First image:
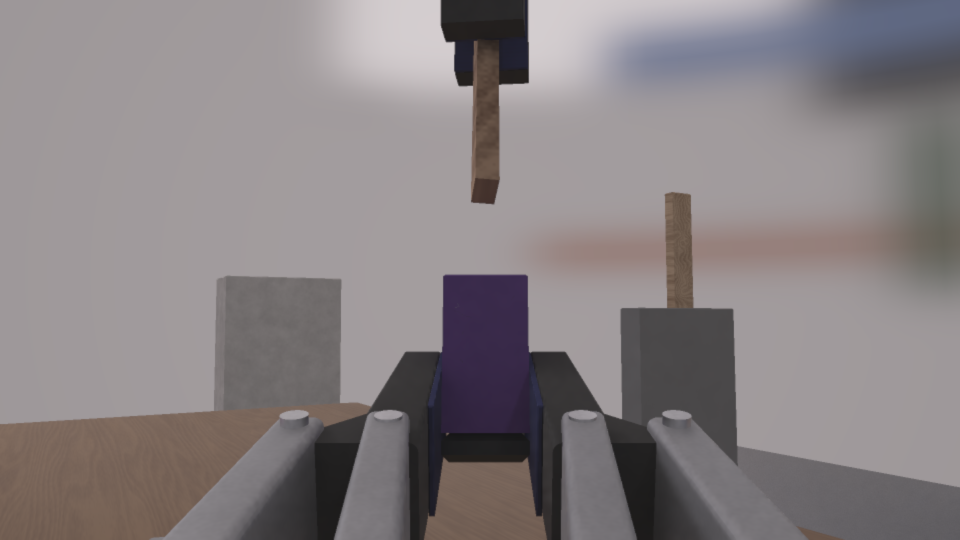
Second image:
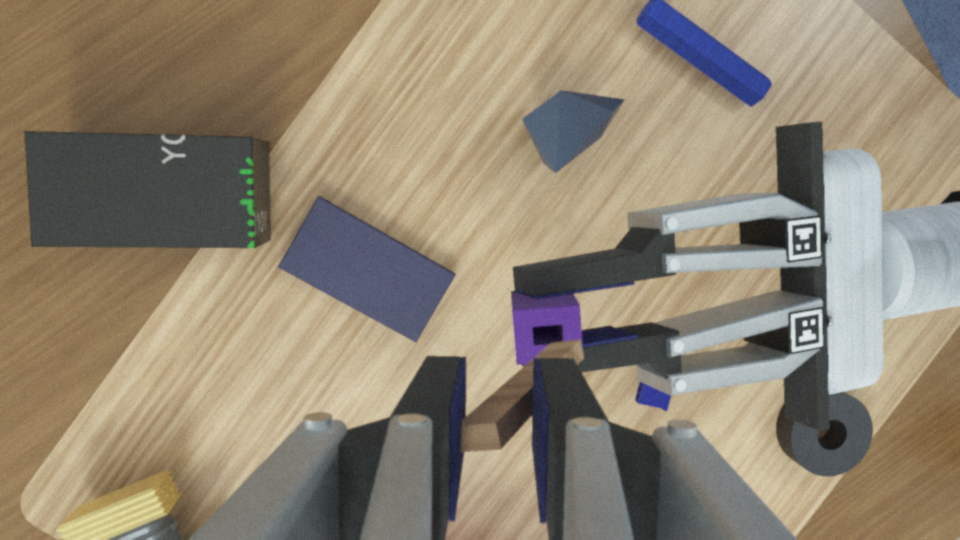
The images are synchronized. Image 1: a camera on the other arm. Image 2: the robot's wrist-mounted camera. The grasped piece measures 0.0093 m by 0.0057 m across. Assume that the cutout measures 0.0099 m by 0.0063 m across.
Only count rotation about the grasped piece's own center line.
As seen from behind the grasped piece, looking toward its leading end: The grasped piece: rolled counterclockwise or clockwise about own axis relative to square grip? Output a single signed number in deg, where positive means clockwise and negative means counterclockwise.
-13
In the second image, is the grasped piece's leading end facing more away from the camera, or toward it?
Away
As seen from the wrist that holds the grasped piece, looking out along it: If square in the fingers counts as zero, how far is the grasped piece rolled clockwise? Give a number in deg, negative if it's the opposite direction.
-13
